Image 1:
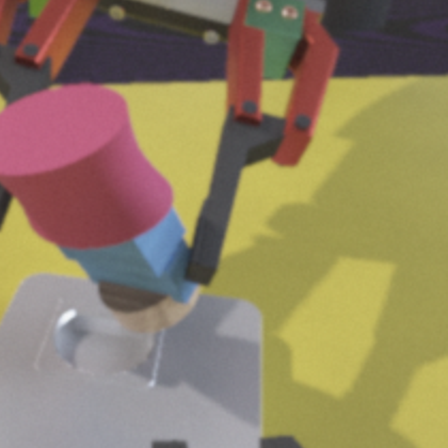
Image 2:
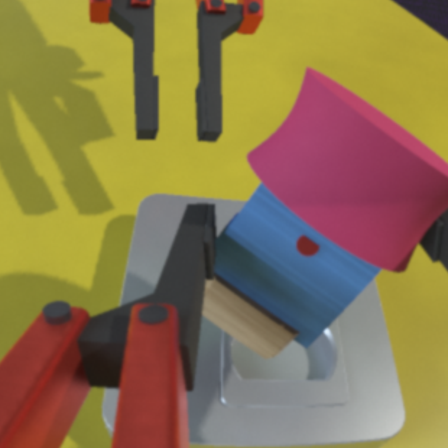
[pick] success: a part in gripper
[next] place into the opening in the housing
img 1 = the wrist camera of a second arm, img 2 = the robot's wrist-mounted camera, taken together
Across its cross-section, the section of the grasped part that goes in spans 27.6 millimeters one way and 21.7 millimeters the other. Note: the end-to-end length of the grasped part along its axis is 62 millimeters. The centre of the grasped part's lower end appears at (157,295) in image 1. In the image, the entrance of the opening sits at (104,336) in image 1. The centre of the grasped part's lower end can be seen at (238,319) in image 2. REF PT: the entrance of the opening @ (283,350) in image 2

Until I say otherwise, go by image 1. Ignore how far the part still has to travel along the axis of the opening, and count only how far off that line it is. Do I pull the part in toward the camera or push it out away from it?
Push it out away from the camera, 1 mm.
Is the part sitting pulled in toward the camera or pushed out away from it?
Pulled in toward the camera, 1 mm.
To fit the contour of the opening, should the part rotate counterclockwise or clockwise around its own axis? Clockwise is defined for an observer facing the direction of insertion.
counterclockwise
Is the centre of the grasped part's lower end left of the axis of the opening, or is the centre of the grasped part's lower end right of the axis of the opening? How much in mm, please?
right, 16 mm
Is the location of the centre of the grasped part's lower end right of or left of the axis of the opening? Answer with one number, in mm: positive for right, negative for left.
16
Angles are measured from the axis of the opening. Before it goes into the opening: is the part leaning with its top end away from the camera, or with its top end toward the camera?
toward
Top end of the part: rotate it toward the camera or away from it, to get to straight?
Away
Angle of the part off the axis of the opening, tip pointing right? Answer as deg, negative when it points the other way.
27
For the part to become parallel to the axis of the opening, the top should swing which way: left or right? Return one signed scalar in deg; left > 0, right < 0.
-27
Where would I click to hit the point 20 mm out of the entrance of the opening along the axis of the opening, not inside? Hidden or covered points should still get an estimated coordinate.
(104,287)
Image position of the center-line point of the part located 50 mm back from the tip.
(70,168)
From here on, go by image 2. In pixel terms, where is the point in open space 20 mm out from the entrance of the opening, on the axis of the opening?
(298,316)
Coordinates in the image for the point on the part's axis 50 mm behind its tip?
(360,170)
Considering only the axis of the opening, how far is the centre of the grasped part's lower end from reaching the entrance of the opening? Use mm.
19 mm
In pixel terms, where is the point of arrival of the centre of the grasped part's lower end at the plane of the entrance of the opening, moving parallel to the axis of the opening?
(230,351)
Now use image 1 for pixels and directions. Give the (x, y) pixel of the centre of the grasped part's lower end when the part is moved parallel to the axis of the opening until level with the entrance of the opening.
(153,341)
